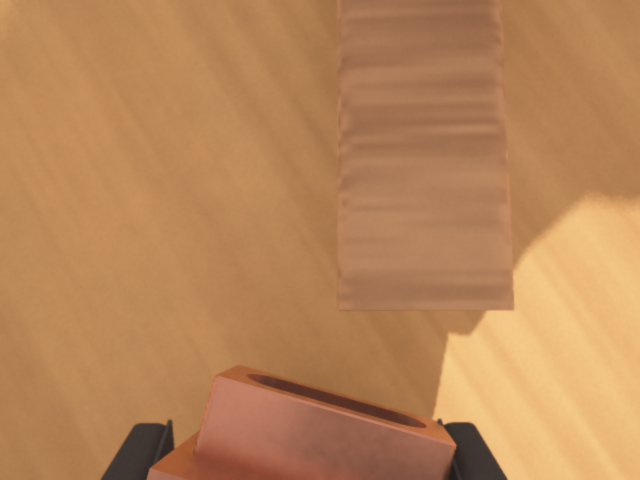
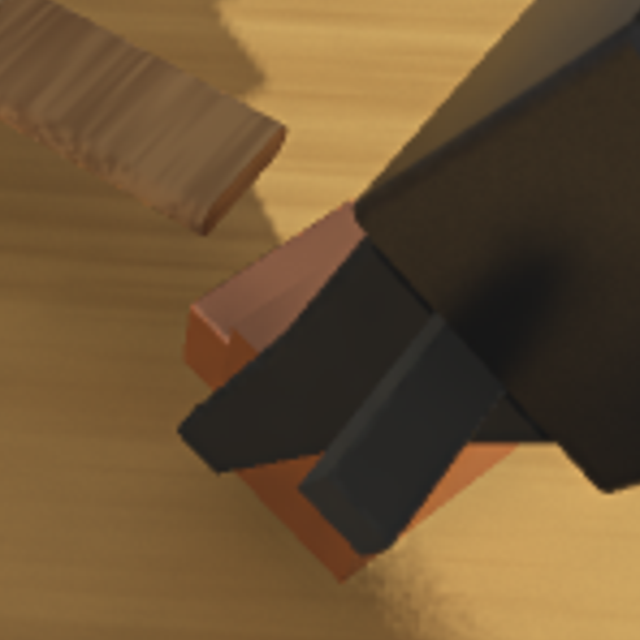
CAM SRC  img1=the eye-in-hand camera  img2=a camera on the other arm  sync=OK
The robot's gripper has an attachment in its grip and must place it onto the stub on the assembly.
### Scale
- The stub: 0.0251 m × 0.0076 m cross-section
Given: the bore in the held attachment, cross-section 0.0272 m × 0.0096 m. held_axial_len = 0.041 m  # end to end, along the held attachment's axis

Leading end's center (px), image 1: [335, 399]
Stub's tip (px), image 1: [424, 310]
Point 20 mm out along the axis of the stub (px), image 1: [427, 454]
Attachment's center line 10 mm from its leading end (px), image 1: [317, 468]
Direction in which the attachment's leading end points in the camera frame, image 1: [0.26, -0.96, 0.10]
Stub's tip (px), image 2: [244, 180]
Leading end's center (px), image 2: [267, 278]
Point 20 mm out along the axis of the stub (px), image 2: [351, 240]
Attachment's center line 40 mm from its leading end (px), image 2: [452, 456]
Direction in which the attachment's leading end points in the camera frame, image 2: [-0.62, -0.68, 0.40]
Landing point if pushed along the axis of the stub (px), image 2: [198, 238]
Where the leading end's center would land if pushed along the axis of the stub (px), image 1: [335, 310]

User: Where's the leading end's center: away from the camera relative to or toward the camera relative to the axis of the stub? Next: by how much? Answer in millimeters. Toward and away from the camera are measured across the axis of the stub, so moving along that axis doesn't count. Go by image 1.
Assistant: Away, 1.3 mm

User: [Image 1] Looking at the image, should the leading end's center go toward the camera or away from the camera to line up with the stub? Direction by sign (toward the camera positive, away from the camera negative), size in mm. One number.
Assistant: 1.3

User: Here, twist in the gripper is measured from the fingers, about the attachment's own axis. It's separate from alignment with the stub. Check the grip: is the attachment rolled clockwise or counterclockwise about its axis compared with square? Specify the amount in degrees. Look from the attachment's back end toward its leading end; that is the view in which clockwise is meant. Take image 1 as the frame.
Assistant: Counterclockwise, 5°

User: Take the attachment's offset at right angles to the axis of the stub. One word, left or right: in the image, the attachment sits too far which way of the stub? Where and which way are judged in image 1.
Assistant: left

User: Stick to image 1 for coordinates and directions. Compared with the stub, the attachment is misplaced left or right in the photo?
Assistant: Left

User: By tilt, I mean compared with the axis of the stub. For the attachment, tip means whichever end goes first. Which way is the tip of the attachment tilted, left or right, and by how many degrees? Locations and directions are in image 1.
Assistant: Right, 15 degrees

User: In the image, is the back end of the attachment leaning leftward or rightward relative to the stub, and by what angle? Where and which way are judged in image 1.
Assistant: Leftward, 15°

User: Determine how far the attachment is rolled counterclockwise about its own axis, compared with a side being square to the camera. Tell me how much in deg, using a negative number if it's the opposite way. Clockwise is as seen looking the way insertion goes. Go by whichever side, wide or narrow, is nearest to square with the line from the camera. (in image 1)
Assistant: 0

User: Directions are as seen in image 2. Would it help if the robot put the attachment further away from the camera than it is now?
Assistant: Yes
